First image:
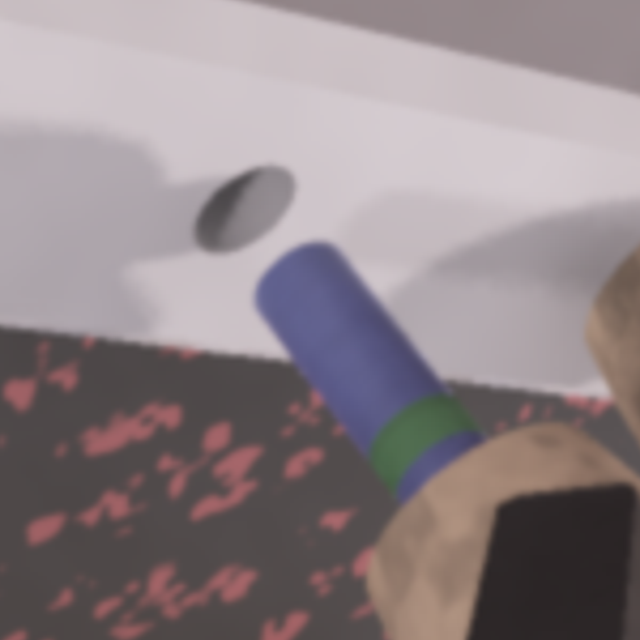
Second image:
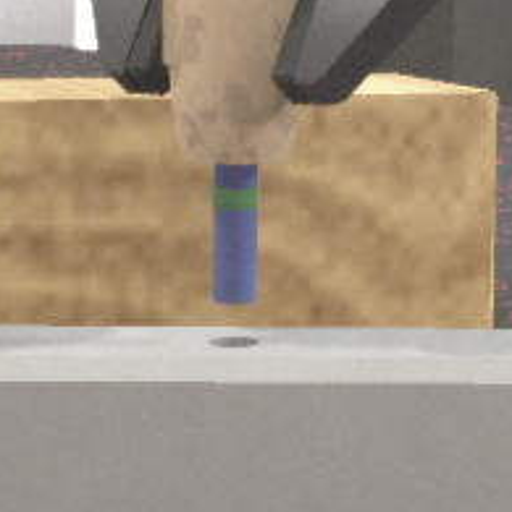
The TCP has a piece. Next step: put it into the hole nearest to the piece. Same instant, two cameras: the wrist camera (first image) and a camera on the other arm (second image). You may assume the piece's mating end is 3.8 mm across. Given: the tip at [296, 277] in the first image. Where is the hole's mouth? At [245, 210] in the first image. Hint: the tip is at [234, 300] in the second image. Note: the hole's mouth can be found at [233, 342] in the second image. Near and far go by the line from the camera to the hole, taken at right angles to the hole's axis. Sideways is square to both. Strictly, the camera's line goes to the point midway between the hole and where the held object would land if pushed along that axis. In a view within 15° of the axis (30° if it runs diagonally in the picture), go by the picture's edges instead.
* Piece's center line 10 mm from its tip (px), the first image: [444, 471]
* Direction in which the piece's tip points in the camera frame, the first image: [-0.53, -0.72, 0.45]
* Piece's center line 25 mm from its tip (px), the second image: [237, 11]
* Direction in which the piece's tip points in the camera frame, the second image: [-0.02, 1.00, 0.07]
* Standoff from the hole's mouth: 0.004 m
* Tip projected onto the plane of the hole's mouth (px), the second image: [233, 342]
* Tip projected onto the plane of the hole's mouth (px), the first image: [245, 210]

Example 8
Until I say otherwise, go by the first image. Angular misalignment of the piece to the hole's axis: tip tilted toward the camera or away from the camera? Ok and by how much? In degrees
0°
